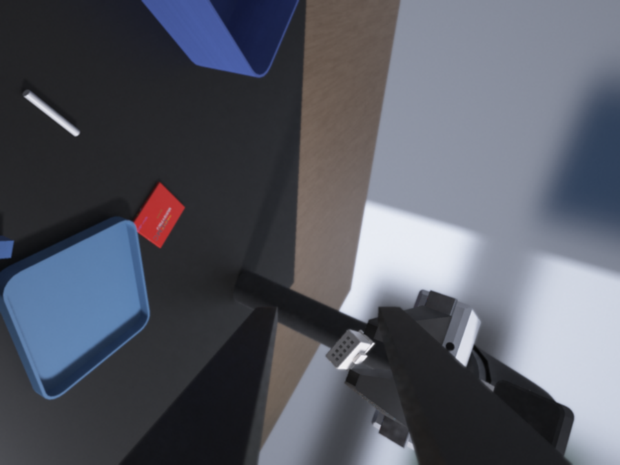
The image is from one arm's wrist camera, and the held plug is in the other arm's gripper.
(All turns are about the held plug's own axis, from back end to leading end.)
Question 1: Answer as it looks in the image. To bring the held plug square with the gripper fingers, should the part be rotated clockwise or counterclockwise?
Counterclockwise
